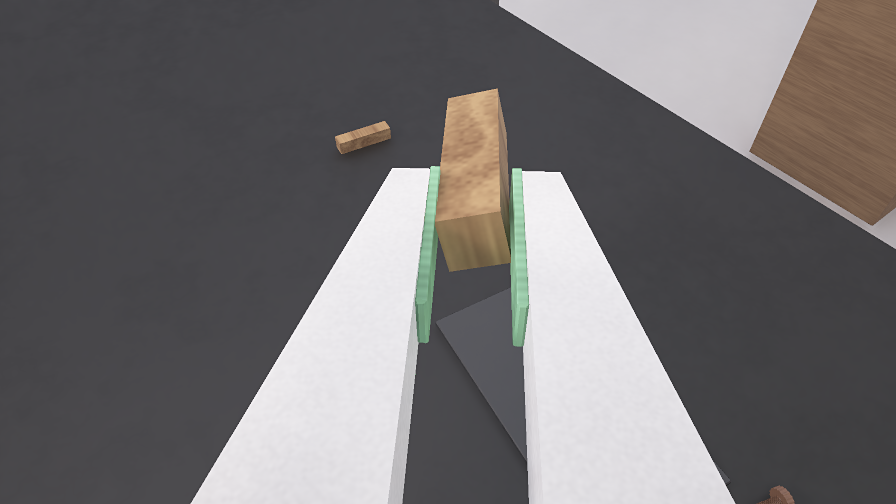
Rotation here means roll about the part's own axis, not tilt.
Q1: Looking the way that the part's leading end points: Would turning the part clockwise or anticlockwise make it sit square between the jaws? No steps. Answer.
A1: Clockwise
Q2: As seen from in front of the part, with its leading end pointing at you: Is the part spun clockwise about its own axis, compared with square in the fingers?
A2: Yes
